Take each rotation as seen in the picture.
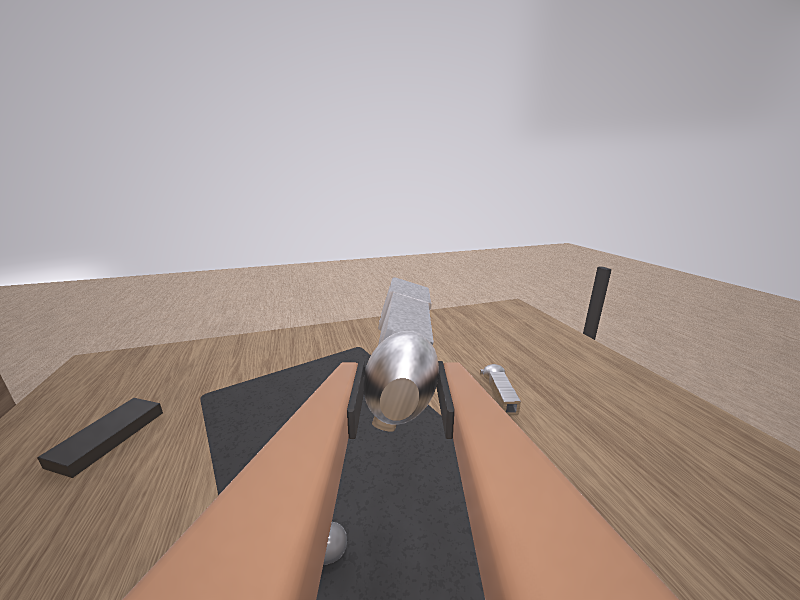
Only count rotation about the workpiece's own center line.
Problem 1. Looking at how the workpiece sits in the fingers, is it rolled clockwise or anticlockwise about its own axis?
clockwise
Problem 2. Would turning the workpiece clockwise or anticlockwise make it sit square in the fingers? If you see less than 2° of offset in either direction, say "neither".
anticlockwise
